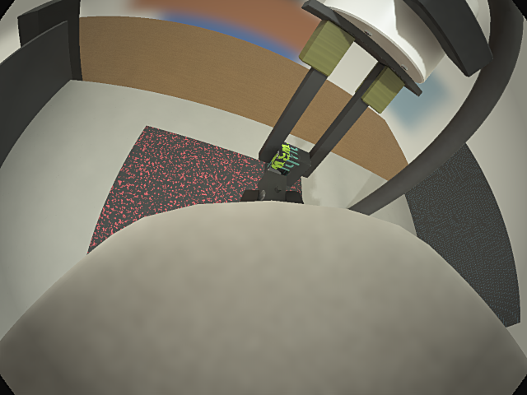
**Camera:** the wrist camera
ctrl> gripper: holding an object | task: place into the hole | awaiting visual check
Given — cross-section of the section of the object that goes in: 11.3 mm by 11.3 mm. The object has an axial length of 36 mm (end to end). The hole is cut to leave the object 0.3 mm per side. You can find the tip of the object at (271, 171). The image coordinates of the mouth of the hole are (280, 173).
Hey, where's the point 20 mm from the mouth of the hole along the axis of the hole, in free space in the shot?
(281, 191)
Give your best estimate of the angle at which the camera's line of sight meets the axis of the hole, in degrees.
47°
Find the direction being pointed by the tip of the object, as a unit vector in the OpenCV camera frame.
[0.02, -0.83, 0.55]
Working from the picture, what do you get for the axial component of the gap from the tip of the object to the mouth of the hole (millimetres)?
1.3 mm
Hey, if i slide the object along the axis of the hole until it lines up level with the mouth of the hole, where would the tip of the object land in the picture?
(271, 170)
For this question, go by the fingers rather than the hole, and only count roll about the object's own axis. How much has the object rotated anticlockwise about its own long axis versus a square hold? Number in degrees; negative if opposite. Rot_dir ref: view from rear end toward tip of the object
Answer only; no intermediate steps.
-26
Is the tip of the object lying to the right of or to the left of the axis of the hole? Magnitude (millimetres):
left, 7.8 mm
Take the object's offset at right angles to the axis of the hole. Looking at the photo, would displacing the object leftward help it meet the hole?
No
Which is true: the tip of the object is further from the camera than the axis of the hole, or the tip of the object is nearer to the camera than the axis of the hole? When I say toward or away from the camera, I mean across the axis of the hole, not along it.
nearer
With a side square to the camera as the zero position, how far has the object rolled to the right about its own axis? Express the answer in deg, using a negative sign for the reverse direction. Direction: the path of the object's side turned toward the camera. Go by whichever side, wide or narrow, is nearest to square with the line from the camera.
+27
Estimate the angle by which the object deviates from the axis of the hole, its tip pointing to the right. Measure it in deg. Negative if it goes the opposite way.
-1
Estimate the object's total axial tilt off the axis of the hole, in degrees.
2°
